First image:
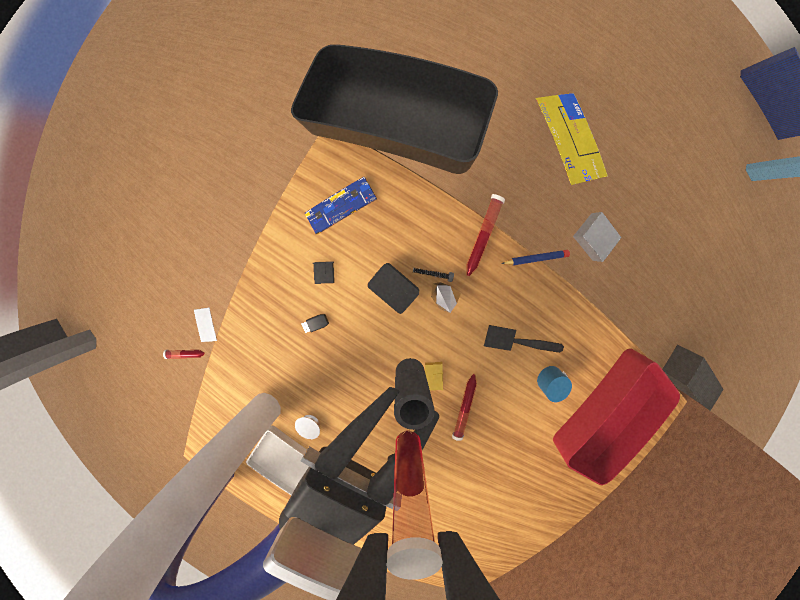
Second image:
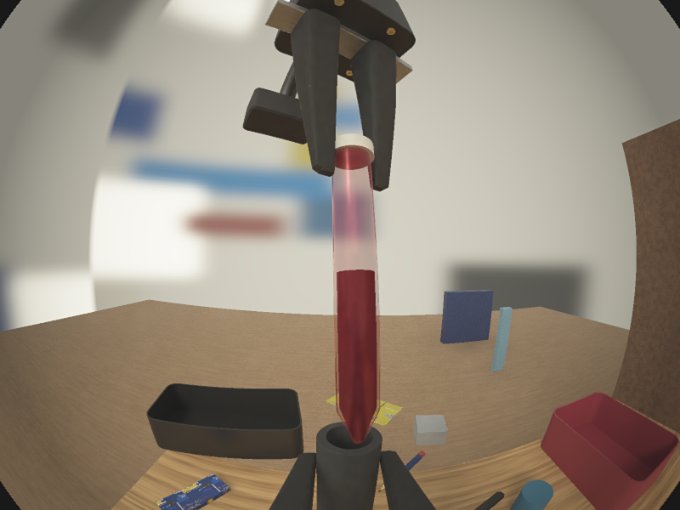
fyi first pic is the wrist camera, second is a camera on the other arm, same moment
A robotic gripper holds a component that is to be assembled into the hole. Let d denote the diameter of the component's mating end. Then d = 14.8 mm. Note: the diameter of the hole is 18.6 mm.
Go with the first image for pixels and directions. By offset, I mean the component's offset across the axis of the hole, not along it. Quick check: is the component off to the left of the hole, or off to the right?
It's off to the left.
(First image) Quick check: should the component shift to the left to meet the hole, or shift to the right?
It should shift to the right.
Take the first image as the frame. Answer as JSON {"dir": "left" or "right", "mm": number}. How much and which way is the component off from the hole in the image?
{"dir": "left", "mm": 5}
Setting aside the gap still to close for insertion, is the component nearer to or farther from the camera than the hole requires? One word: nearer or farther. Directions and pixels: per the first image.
farther
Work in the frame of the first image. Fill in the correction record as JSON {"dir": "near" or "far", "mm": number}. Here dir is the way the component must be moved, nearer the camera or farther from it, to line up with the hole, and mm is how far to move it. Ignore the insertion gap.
{"dir": "near", "mm": 11}
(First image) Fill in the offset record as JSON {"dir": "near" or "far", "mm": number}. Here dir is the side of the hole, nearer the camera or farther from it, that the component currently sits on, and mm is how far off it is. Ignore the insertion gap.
{"dir": "far", "mm": 11}
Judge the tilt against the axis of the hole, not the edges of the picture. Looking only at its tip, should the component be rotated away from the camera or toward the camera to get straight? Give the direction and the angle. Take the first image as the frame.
Toward the camera, 5°
